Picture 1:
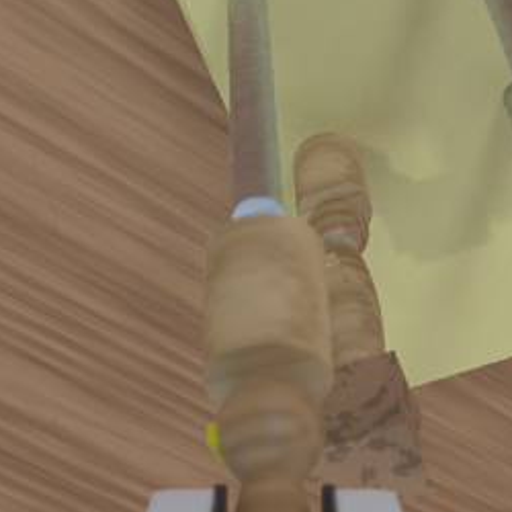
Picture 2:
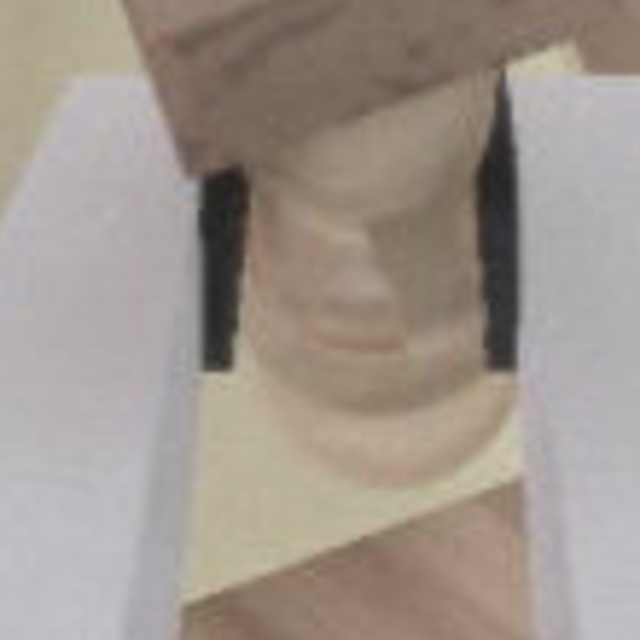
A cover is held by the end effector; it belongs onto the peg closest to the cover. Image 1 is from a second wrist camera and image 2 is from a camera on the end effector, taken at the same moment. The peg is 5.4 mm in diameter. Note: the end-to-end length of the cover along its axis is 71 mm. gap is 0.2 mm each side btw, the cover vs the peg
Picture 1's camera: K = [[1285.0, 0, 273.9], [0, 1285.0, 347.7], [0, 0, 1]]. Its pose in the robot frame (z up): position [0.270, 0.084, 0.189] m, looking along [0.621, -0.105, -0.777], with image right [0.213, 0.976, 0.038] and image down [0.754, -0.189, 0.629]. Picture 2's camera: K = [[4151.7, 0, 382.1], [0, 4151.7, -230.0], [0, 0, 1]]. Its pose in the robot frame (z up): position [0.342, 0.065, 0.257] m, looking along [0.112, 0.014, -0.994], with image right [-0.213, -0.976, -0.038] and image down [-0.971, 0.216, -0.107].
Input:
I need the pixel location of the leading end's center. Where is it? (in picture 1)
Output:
(264, 251)
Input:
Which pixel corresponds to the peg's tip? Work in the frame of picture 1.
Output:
(258, 219)
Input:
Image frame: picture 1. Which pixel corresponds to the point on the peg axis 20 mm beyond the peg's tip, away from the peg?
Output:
(264, 340)
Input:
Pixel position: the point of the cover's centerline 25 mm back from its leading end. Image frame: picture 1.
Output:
(271, 480)
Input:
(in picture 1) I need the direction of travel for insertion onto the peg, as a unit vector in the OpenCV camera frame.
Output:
[-0.04, -0.63, 0.78]
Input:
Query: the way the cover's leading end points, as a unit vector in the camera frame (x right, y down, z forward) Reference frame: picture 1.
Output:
[-0.03, -0.80, 0.60]
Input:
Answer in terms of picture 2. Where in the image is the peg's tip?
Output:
(403, 256)
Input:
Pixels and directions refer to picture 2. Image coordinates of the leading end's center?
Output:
(388, 350)
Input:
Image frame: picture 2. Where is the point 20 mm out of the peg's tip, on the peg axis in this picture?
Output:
(386, 261)
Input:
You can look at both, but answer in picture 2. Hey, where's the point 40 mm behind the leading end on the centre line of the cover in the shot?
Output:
(354, 76)
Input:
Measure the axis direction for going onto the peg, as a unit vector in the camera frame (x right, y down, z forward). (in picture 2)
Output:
[0.04, 0.11, 0.99]
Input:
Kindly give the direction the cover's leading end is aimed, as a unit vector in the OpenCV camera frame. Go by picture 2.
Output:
[0.03, 0.35, 0.94]
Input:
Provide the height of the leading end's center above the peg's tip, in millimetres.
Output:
11.2 mm
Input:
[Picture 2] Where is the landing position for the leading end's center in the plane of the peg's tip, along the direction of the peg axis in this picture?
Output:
(397, 342)
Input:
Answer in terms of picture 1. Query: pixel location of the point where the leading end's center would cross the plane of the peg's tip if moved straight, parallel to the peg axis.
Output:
(261, 188)
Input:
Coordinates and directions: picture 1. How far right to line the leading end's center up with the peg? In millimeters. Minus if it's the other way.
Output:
-0.4
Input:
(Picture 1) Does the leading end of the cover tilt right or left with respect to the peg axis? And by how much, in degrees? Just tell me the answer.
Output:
Right, 1 degree
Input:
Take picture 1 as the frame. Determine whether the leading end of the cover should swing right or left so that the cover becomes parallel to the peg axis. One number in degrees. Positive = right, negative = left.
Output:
-1
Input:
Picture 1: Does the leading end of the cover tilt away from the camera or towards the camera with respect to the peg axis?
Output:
Towards
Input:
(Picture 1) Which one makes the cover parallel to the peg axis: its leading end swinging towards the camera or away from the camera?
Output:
Away
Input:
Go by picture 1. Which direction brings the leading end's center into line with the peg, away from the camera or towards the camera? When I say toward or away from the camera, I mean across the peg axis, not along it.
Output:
Away
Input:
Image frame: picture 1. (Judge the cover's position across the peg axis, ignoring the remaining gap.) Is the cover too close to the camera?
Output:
Yes.
